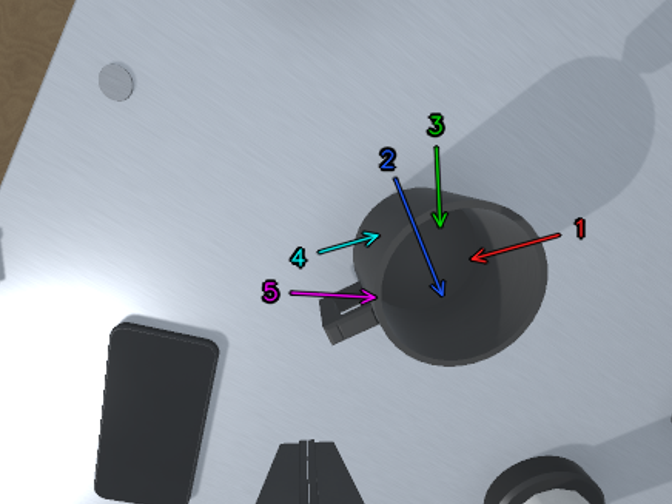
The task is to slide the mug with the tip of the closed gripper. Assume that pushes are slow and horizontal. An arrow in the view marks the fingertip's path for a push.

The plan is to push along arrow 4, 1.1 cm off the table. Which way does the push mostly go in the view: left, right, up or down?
right

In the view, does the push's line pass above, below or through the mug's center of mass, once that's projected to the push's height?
Above it

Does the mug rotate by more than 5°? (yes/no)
yes
